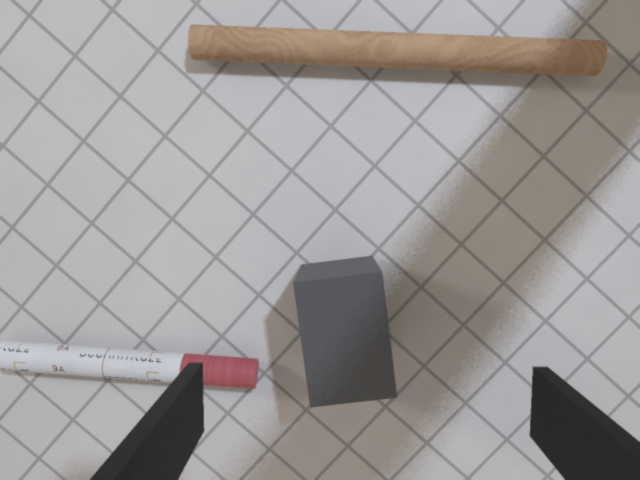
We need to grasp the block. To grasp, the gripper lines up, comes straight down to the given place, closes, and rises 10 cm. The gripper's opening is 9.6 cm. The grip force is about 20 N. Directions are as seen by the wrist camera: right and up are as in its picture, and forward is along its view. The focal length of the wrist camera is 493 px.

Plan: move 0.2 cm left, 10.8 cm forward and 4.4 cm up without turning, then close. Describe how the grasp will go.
It slips out as the fingers close.

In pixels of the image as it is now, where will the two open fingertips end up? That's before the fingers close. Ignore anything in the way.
(249, 244) and (436, 245)

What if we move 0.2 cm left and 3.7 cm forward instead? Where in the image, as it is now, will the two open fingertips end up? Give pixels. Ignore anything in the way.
(221, 365) and (481, 368)

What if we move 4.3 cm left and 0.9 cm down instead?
(57, 428) and (381, 433)
